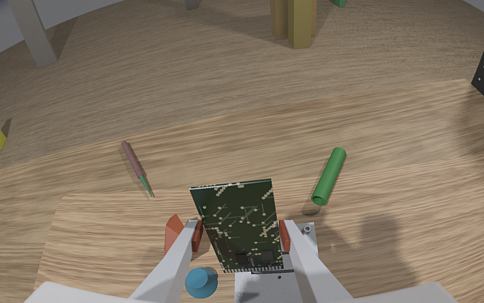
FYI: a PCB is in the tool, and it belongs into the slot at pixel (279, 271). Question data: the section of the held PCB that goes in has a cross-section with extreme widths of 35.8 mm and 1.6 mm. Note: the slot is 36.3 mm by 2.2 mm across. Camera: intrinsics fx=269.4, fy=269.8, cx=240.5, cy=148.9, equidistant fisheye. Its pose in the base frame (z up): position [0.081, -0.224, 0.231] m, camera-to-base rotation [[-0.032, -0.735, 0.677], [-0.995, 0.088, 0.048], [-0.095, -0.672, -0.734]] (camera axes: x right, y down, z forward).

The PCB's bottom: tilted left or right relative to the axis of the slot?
right

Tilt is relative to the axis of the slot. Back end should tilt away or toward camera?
toward

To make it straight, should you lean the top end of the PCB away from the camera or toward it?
toward

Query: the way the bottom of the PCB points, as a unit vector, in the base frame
[-0.27, -0.08, -0.96]

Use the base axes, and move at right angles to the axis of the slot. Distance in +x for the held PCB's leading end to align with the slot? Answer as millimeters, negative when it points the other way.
1.8

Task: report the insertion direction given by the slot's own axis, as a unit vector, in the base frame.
[0.00, 0.00, -1.00]

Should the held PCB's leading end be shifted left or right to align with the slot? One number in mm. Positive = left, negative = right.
-15.8

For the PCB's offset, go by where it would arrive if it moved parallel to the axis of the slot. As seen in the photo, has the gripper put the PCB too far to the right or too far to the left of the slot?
It has put it too far to the left.

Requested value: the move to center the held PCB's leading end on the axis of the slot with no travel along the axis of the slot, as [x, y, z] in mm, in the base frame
[1.8, -15.9, 0.0]

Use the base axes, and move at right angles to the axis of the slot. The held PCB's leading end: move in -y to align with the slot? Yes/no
yes

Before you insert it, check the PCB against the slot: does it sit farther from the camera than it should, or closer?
Closer
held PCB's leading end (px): (253, 270)
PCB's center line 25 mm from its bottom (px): (246, 245)
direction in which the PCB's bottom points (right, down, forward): [0.18, 0.84, 0.52]
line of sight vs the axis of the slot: 16°
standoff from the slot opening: 13.6 mm
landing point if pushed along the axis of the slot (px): (254, 276)
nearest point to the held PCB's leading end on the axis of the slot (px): (280, 265)
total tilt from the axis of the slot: 16°
